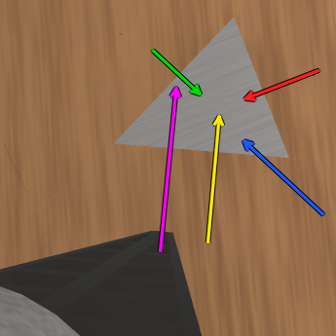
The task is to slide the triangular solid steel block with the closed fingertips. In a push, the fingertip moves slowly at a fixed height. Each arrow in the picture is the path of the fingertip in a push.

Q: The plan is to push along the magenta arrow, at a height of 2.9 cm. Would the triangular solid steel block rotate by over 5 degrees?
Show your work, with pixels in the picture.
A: The push goes from (160, 251) to (176, 88).
In the picture, it goes mostly up.
The center of mass is at (217, 108).
The push's line passes left of the center of mass.
Pushing up, left of the center of mass, turns it clockwise.
Answer: Yes
